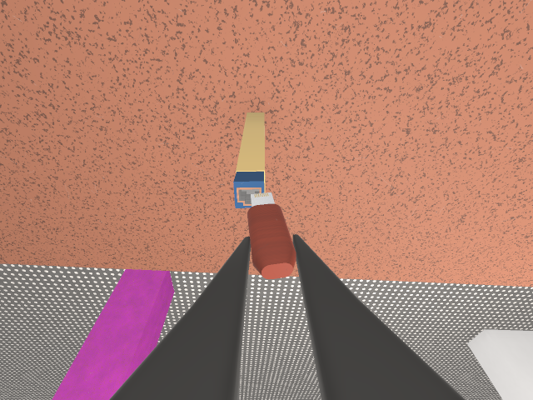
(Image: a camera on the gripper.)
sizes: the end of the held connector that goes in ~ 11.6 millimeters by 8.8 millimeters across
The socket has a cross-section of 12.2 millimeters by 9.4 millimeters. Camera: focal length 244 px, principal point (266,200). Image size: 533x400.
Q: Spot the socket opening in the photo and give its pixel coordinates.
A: (249,195)
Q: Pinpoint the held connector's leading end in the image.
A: (261,198)
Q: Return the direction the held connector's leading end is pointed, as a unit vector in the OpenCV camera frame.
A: [-0.13, -0.52, 0.85]
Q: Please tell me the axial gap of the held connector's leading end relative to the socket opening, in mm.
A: 7.0 mm
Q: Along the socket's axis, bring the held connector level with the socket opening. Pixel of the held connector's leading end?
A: (261,193)
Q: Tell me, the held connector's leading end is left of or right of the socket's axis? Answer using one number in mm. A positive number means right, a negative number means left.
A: +7.0
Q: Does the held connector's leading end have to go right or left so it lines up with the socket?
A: left
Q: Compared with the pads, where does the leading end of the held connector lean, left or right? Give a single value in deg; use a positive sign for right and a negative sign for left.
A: -7
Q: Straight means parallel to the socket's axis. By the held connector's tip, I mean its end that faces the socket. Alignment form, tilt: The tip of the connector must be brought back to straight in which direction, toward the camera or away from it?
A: The tip must be brought back 6° away from the camera.
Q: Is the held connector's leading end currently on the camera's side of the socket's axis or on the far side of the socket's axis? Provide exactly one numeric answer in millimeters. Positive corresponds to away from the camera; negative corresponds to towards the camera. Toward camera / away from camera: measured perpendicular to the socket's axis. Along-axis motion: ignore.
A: -1.8
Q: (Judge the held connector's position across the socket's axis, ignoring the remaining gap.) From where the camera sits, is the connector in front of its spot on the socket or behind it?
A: in front
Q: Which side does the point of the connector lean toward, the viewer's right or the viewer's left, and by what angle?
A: The viewer's left, 8°
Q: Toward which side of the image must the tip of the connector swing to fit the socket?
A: Right
